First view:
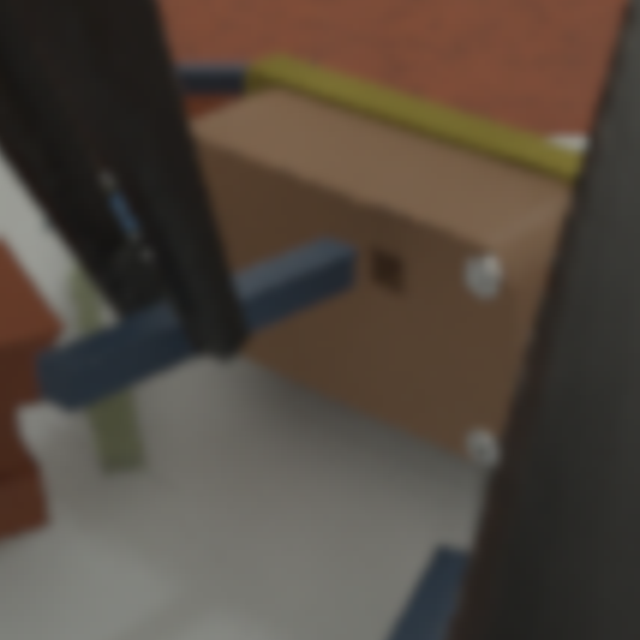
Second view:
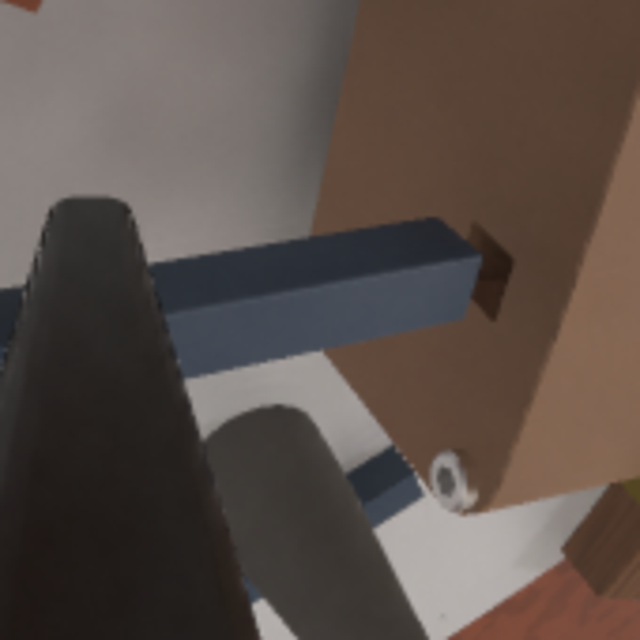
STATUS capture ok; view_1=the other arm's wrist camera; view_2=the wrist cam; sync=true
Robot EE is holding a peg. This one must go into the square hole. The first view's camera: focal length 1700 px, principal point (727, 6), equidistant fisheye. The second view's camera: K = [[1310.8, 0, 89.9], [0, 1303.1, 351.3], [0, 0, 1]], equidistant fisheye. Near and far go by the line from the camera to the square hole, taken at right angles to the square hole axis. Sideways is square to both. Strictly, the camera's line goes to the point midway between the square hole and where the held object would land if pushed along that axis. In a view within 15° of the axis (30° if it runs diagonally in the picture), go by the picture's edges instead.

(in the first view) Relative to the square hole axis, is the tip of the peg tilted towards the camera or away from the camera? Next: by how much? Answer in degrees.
away, 4°
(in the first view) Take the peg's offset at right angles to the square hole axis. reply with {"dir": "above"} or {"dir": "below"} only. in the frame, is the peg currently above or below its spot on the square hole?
{"dir": "above"}
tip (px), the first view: (340, 262)
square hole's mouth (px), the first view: (386, 270)
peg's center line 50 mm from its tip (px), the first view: (121, 355)
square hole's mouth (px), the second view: (484, 271)
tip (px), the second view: (449, 267)
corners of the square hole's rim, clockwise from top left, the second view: (473, 219), (515, 259), (494, 323), (454, 282)
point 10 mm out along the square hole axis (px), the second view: (400, 280)
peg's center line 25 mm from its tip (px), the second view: (217, 311)
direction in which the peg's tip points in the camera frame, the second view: [0.90, -0.18, 0.39]
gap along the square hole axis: 7.7 mm
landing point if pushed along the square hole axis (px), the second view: (513, 260)
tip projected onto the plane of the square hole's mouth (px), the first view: (370, 246)
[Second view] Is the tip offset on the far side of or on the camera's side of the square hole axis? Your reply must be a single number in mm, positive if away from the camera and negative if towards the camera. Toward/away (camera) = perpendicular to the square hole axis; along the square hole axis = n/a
-5.0
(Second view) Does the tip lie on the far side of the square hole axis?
no
